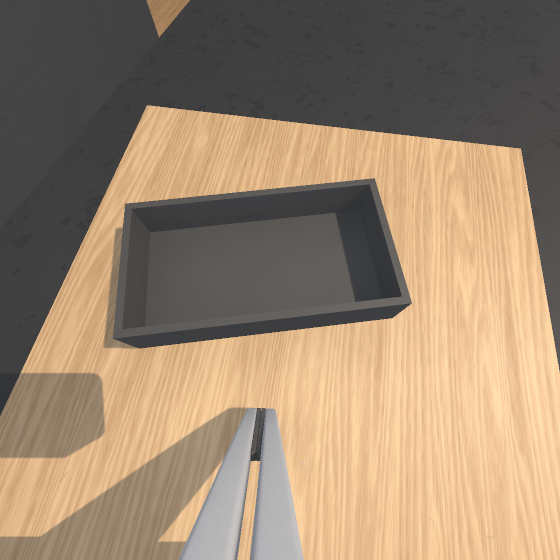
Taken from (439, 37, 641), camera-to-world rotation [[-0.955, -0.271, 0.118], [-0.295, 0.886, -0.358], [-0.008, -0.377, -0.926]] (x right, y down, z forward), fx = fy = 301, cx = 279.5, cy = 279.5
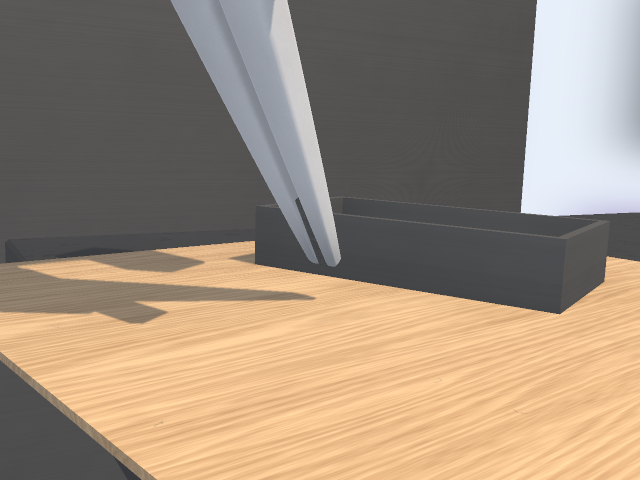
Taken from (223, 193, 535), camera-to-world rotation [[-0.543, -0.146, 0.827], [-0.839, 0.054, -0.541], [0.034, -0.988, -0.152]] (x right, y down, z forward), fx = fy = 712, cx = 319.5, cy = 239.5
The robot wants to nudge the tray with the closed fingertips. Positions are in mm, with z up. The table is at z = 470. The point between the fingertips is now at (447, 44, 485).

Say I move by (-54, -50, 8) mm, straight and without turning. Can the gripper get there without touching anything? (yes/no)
yes

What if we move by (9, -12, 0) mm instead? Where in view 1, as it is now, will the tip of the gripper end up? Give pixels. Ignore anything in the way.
(251, 379)
